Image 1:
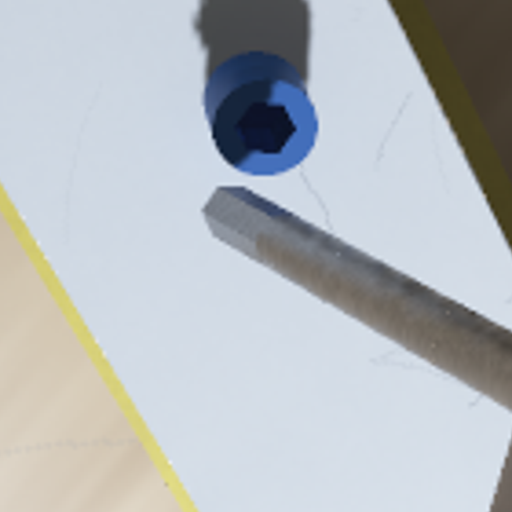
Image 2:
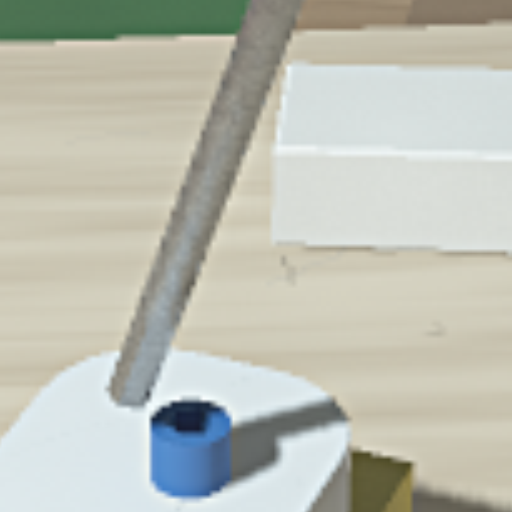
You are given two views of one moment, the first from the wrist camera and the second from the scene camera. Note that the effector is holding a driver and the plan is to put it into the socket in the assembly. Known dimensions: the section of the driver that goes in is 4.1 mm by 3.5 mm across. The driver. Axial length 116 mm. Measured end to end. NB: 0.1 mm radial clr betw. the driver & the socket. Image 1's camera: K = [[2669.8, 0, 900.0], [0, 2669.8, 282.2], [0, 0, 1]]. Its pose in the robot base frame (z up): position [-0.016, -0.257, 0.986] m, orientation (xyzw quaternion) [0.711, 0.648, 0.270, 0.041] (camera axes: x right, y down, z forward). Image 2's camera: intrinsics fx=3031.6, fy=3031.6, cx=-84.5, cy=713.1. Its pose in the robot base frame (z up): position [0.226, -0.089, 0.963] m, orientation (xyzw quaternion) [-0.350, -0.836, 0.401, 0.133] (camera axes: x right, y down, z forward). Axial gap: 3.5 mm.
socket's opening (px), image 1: (265, 128)
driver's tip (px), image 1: (227, 210)
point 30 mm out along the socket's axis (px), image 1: (327, 301)
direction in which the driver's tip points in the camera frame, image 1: [-0.59, -0.24, 0.77]
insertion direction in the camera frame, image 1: [-0.33, -0.41, 0.85]
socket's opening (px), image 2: (190, 422)
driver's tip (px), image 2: (127, 396)
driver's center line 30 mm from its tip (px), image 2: (227, 133)
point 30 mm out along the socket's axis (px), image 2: (190, 130)
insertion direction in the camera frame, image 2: [0.06, 0.76, 0.64]
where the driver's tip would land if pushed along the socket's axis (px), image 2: (127, 428)
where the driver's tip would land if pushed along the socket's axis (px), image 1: (221, 192)
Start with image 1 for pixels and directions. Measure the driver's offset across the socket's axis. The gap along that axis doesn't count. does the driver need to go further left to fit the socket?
no
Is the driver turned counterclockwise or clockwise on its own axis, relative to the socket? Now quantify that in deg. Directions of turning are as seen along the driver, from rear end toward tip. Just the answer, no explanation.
clockwise, 3°
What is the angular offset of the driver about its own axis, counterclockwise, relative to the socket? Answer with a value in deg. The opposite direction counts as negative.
-3
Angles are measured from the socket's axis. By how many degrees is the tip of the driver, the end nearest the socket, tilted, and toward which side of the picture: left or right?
18° to the left
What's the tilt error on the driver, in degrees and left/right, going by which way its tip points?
18° left
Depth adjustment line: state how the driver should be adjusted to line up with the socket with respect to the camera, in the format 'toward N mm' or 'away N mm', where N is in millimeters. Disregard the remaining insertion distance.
toward 3.8 mm
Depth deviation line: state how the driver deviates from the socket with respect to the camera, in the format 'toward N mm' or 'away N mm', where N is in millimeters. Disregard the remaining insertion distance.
away 3.8 mm
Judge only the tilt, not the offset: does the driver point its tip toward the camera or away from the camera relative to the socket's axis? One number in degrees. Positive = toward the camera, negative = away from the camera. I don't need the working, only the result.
-4
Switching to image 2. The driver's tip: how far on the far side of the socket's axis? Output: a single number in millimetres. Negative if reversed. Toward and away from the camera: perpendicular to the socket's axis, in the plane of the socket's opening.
-0.8
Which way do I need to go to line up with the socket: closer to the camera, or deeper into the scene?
Deeper into the scene.
